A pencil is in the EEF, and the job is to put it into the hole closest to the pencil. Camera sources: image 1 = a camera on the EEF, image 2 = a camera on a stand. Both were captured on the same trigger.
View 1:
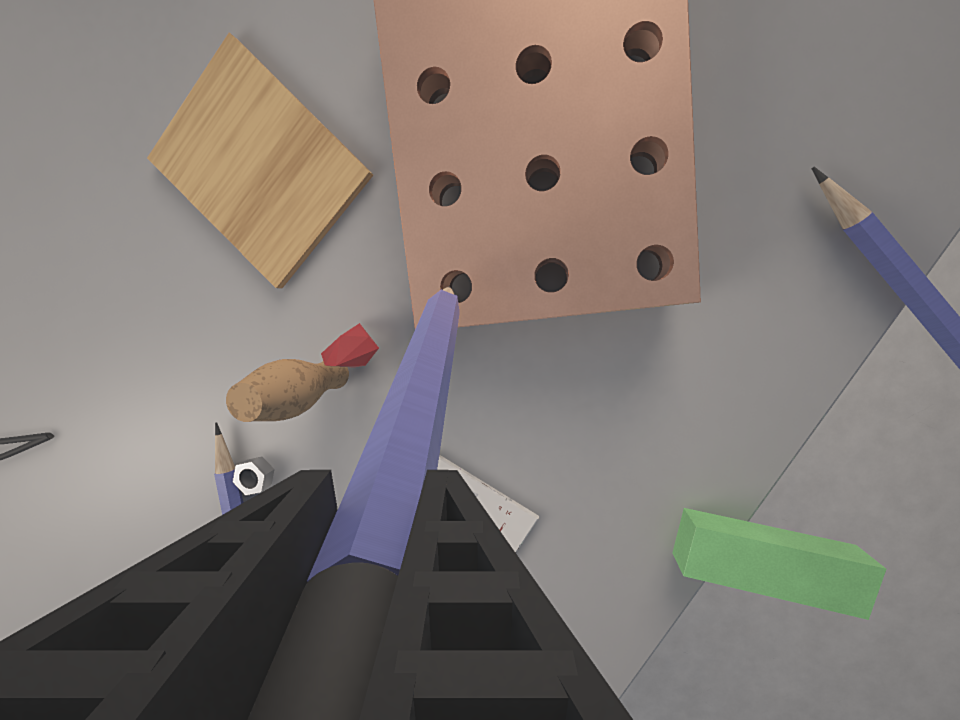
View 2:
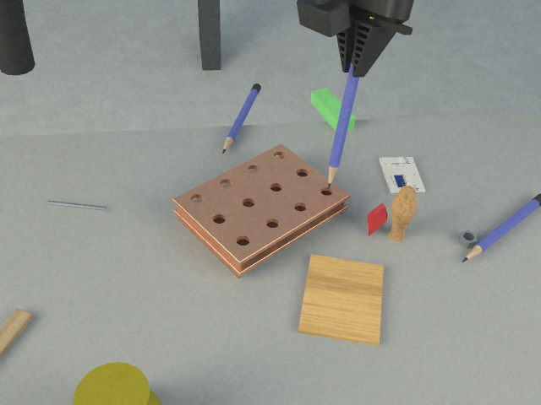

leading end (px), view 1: [449, 287]
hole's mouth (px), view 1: [456, 286]
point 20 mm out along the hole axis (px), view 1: [443, 284]
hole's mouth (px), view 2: [326, 191]
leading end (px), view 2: [328, 188]
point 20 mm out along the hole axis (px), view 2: [328, 176]
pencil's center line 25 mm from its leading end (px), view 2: [333, 166]
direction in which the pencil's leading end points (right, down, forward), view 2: [-0.16, 0.88, 0.45]
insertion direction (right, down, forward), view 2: [-0.04, 0.72, 0.69]
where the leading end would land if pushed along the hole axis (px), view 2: [328, 192]
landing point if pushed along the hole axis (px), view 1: [452, 288]

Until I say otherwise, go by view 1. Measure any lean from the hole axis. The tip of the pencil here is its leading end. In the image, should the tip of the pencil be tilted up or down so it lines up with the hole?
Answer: down

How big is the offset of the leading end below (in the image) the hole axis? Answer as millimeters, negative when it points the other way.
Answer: 0.6

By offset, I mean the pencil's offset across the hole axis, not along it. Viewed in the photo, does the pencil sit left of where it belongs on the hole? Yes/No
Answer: Yes

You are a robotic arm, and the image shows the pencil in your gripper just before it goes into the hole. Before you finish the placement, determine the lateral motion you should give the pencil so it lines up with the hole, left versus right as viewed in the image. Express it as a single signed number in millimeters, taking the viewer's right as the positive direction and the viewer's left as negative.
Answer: +1.6 mm

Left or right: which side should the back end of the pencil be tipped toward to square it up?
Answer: Left

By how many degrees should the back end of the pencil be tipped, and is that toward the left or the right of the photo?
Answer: 9°, toward the left.

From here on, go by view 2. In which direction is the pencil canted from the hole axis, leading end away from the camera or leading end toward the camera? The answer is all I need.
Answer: toward

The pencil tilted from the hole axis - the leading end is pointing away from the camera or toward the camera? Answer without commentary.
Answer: toward
